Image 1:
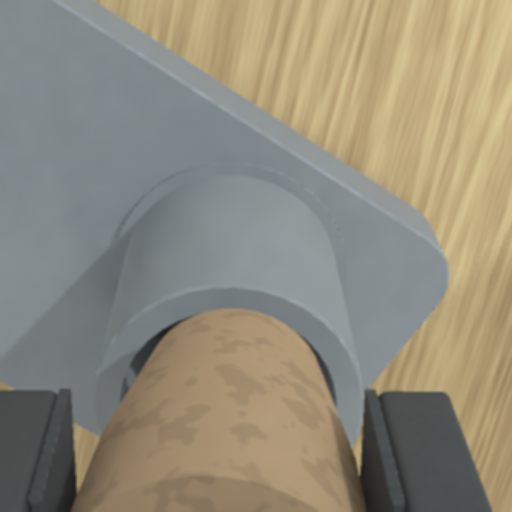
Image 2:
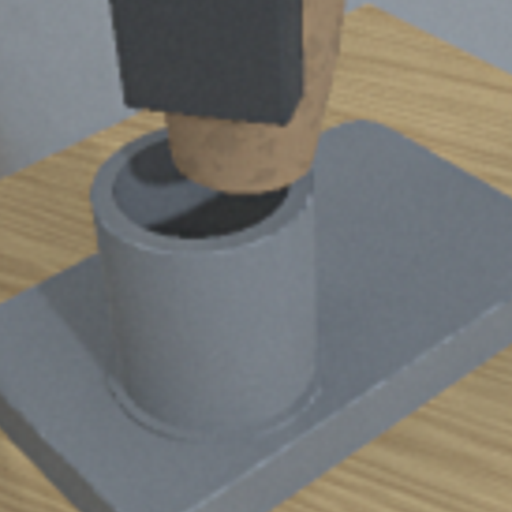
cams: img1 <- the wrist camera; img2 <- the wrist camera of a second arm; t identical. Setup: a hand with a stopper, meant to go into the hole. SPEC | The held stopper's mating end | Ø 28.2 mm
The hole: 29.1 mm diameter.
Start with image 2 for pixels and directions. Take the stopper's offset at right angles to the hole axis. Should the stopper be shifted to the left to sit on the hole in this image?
Yes
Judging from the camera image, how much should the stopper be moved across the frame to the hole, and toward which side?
7.0 mm toward the left
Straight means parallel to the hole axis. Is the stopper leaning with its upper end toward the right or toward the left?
Its upper end is leaning toward the right.
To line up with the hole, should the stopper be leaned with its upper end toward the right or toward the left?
Its upper end should be leaned toward the left.
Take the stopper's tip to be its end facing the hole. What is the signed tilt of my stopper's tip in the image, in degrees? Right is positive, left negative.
-3°
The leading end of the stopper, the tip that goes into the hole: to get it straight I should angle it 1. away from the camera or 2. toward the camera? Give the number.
1
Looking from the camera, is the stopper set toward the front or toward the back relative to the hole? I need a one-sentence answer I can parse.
It is set toward the front.
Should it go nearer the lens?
No
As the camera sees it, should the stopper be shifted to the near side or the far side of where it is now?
the far side
